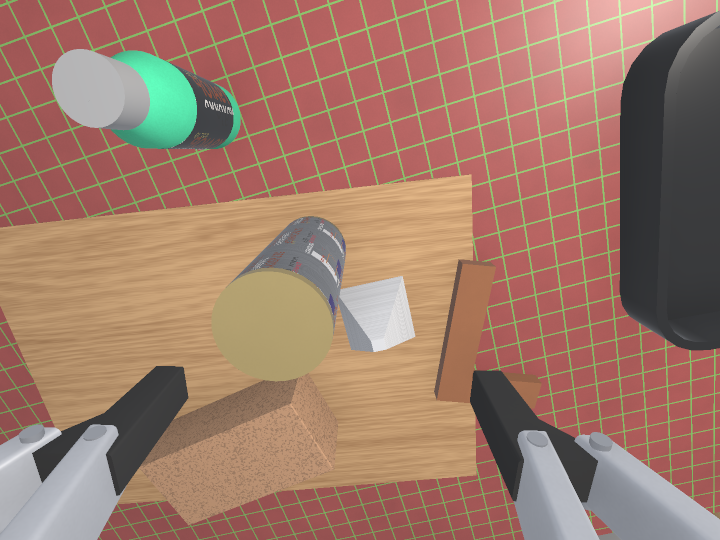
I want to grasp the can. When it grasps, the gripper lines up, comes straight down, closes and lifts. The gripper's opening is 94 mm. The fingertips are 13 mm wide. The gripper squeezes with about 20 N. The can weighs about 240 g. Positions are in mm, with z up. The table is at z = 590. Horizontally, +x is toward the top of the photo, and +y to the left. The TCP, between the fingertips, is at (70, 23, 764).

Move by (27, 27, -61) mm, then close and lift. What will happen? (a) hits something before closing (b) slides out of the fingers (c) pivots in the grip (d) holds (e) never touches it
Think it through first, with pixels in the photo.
Open fingertips: (180, 254) and (382, 257)
Their height above the table: 113 mm
Way in: clear.
The fingers overlap it by 21 mm from their tips.
They meet a corner or a slope.
That's too steep for friction to hold.
Answer: b
